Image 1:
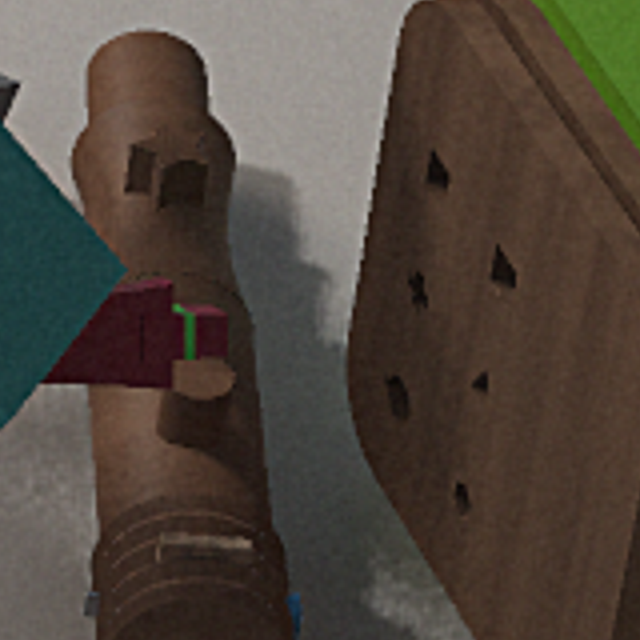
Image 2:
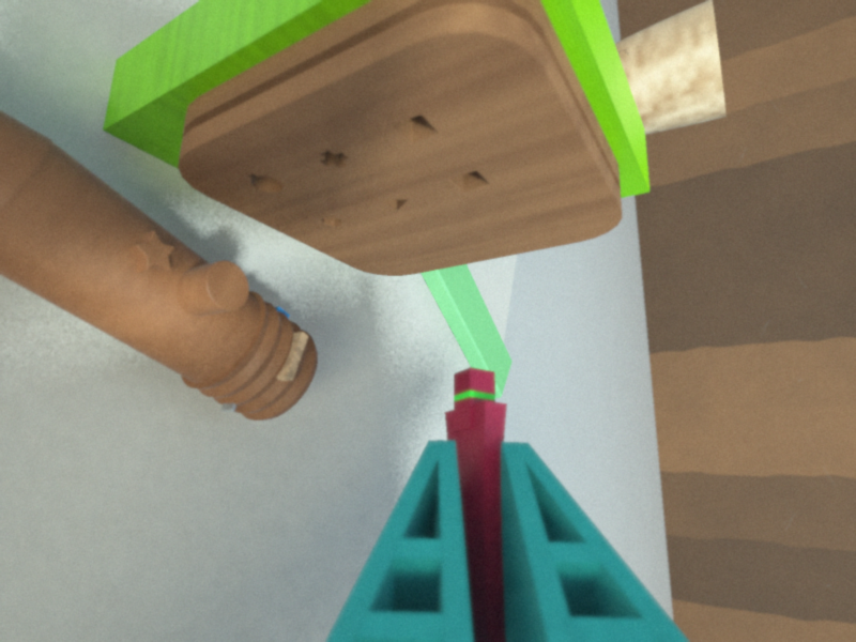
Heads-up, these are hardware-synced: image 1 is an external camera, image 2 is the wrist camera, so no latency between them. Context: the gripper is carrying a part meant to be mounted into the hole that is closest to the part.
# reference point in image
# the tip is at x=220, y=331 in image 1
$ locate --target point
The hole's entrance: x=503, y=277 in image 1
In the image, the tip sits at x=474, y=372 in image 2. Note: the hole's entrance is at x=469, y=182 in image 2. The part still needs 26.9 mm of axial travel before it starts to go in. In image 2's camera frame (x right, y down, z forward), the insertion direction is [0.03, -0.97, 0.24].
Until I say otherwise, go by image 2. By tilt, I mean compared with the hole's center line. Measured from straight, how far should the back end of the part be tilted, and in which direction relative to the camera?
6°, away from the camera
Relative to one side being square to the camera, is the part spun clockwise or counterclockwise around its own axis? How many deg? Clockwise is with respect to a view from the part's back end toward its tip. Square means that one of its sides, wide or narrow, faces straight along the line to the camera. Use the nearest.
Clockwise, 35°
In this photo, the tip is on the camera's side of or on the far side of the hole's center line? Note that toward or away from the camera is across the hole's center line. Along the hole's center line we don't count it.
Far side
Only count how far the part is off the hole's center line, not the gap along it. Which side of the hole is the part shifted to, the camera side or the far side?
The far side, 1.1 mm.
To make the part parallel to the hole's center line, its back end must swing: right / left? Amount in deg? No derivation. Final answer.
0°
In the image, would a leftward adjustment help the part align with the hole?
Yes
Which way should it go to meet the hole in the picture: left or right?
Left
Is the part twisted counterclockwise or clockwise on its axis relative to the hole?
Counterclockwise
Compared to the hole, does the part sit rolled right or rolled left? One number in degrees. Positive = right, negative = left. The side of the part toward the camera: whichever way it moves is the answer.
-29
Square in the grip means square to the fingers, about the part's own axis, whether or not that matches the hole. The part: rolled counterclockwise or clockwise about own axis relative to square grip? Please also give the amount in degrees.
Clockwise, 29°
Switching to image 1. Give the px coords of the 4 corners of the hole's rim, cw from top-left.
x=496, y=243, x=516, y=274, x=509, y=312, x=489, y=281
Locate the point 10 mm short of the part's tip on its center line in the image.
x=109, y=336
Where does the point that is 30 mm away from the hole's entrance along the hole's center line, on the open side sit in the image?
x=180, y=327
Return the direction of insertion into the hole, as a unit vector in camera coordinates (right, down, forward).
[0.97, -0.13, 0.20]
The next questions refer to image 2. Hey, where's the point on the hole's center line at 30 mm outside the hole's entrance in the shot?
x=468, y=395
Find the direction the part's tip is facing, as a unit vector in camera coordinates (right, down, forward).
[0.03, -0.94, 0.33]
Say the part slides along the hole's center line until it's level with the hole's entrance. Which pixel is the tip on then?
x=474, y=186
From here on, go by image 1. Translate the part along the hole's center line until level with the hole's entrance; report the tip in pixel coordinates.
x=509, y=286
